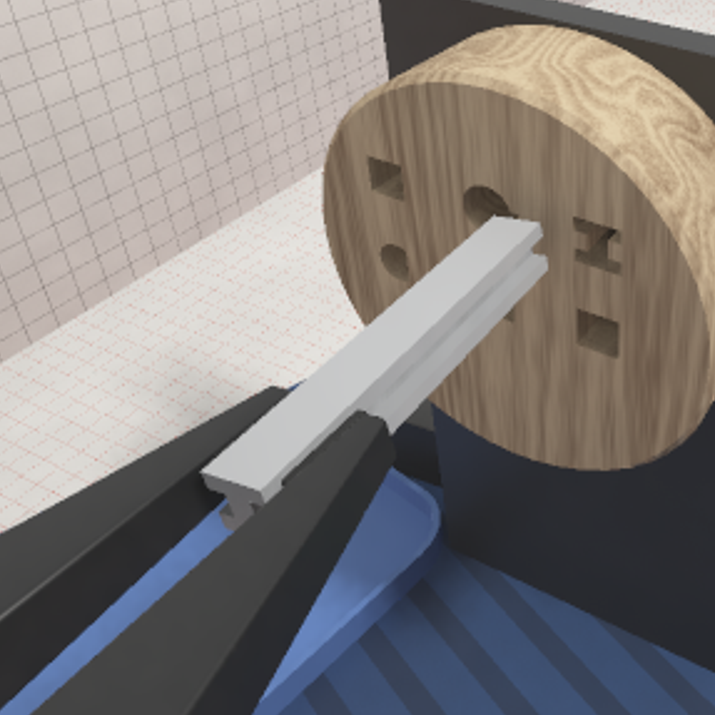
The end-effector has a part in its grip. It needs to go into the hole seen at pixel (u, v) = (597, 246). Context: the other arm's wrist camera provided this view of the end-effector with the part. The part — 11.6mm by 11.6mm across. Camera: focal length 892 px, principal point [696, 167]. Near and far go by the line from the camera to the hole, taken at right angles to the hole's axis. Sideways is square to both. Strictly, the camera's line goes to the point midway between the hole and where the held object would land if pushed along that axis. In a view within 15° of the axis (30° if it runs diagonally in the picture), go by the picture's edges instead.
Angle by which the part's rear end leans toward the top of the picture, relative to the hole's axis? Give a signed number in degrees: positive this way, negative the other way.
-1

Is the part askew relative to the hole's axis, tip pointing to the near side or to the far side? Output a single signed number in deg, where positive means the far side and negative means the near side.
2

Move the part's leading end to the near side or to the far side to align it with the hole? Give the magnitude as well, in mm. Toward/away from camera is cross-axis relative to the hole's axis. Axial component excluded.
8 mm to the near side

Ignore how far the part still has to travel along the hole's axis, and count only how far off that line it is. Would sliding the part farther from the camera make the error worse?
Yes

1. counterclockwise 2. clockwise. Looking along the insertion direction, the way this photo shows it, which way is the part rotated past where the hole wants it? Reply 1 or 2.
1

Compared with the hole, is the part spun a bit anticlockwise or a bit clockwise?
anticlockwise

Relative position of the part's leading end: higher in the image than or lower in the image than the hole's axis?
higher

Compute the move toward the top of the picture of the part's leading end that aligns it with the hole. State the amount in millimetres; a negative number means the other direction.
-12
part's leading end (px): [521, 242]
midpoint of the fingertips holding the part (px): [336, 417]
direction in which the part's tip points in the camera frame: [0.37, -0.44, 0.82]
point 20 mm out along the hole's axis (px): [547, 298]
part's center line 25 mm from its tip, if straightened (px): [448, 308]
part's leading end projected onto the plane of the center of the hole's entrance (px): [539, 225]
